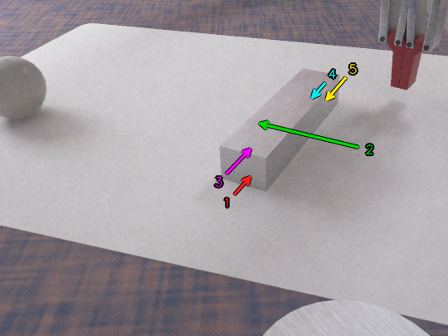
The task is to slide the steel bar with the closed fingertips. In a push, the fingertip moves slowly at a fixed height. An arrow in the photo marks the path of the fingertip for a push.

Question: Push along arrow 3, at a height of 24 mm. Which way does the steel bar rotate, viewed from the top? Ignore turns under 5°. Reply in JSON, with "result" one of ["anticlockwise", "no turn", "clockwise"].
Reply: {"result": "no turn"}
